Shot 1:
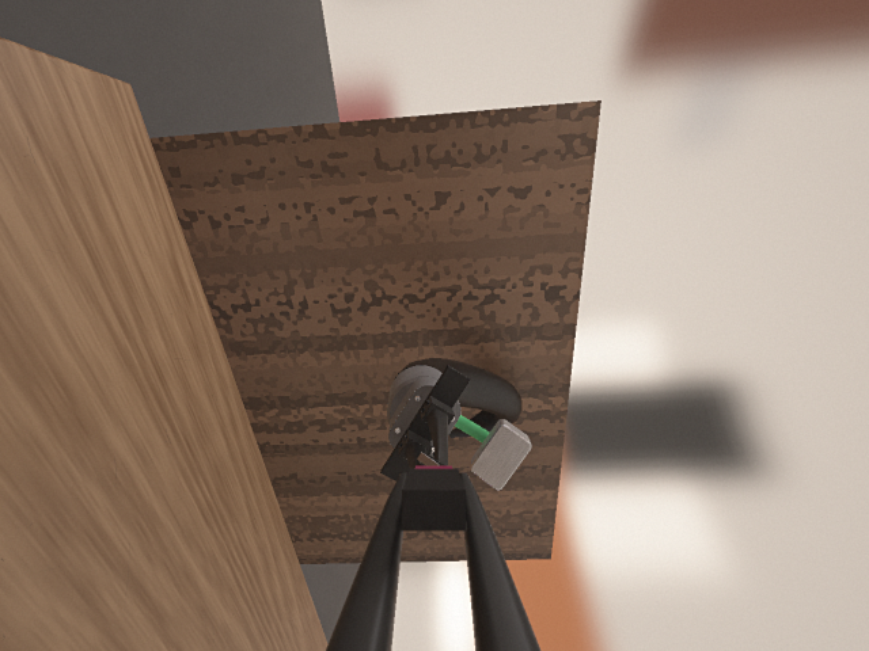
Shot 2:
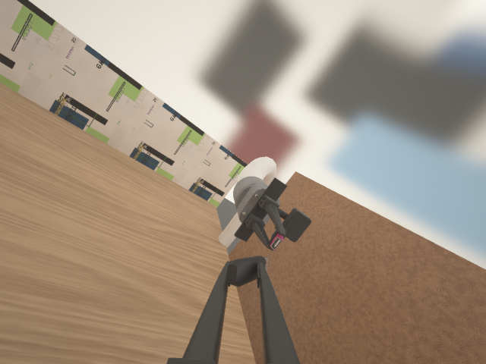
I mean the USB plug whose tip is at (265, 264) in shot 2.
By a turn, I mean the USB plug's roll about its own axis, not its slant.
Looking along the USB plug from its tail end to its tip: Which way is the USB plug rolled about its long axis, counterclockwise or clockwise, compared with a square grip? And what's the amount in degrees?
clockwise, 6.8°
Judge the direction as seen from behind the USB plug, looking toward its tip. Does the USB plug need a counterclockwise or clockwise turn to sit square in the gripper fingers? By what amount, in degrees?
counterclockwise, 6.8°
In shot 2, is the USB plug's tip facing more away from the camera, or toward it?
away
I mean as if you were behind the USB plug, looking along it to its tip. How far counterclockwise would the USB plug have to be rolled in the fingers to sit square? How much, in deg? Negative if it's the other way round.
6.8
